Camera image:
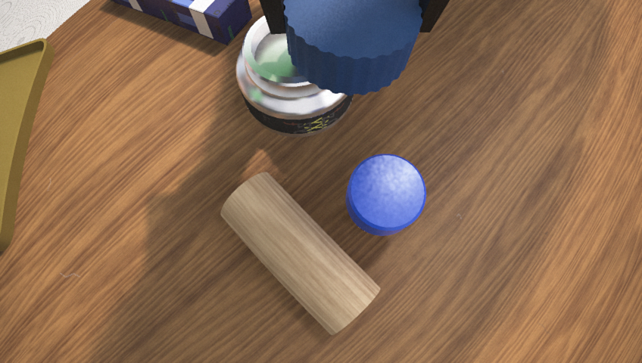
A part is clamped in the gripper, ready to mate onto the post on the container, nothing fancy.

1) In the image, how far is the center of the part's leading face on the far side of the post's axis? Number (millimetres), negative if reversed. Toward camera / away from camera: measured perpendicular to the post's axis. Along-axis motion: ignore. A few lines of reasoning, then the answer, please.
Lower end at (348, 44), post at (293, 41)
Gap along the axis ≈ 0.6 mm
Pushed straight on, it lands at (348, 45)
Its miss has a component of 3.5 px towards the camera
Scale that way ≈ 1.85 px/mm
Offset = 3.5 / 1.85 = 1.9 mm
So: -1.9
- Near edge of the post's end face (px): (291, 83)
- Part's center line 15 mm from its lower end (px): (351, 19)
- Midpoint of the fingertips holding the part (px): (350, 23)
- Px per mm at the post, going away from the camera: 1.8
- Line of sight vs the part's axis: 39°
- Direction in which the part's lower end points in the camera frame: [-0.02, 0.28, 0.96]
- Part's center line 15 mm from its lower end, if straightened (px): (351, 19)
